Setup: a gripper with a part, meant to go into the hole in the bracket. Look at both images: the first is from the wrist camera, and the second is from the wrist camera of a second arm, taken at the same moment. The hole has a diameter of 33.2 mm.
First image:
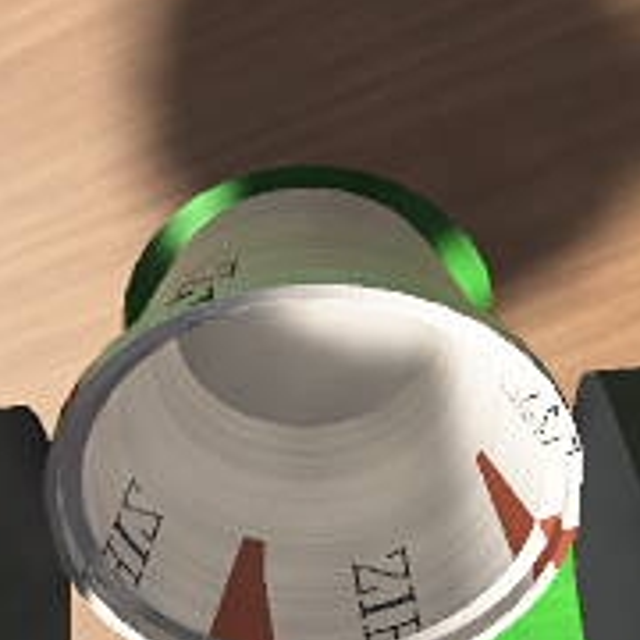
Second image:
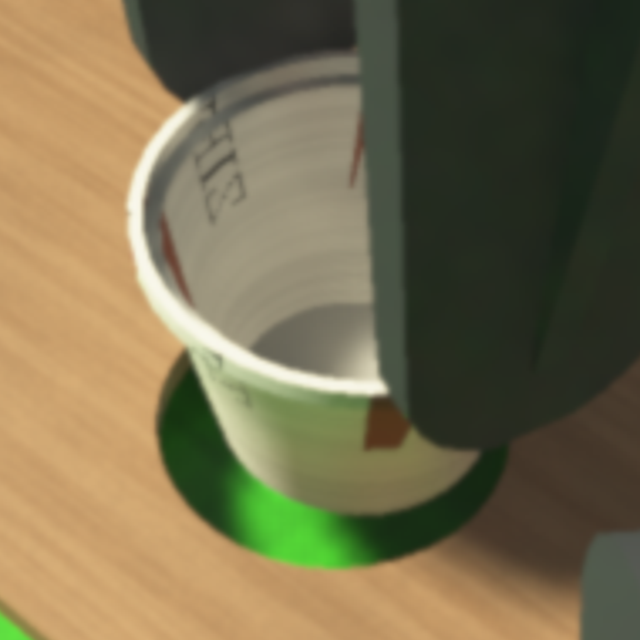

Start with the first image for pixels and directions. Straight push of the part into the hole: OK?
Yes. It's lined up and straight, so guide it straight in.
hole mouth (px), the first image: (309, 333)
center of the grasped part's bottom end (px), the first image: (306, 314)
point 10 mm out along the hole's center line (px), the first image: (311, 400)
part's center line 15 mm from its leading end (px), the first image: (311, 420)
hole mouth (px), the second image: (333, 417)
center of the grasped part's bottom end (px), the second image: (355, 402)
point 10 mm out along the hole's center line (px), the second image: (335, 348)
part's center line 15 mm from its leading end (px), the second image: (361, 296)
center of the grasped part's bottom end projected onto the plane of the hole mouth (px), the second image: (354, 407)
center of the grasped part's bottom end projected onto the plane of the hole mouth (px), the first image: (306, 310)
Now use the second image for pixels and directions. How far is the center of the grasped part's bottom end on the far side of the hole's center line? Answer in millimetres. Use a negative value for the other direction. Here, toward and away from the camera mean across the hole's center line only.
1.4
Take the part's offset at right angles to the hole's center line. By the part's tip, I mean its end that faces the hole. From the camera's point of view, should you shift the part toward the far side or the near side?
The near side
